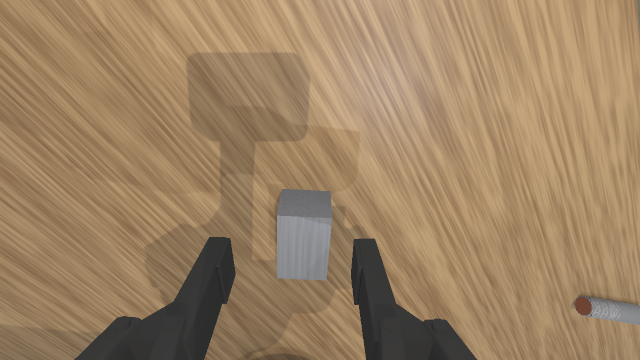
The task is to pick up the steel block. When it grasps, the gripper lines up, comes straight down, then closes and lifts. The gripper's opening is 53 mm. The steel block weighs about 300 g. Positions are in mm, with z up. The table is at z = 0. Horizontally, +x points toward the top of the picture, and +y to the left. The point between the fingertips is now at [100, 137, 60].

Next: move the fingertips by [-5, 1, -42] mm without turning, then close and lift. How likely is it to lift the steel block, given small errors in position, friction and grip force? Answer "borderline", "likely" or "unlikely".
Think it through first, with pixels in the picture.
Open fingertips: [250, 211] and [343, 212]
Their height above the table: 18 mm
Way in: clear.
The fingers overlap it by 10 mm from their tips.
Width at the pads: 29 mm
Once gripped, the pads press on it head-on.
Weight: about 300 g
Center of mass: [304, 234], 18 mm horizontally from the middle of where it's gripped
The pads can hold that.
Answer: likely
